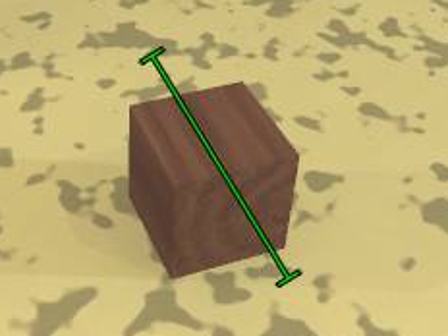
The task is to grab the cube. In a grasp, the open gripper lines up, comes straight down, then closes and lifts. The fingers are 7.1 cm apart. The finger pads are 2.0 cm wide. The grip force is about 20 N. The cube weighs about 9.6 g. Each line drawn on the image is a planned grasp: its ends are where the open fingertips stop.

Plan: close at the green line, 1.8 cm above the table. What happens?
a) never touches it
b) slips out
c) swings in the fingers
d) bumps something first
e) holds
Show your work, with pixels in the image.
Open fingertips: (152, 55) and (288, 278)
Way in: clear.
The fingers overlap it by 0.7 cm from their tips.
Width at the pads: 2.4 cm
Once gripped, the pads press on it head-on.
Weight: about 9.6 g
Center of mass: (207, 177), 0.1 cm horizontally from the middle of where it's gripped
The pads can hold that.
Answer: e
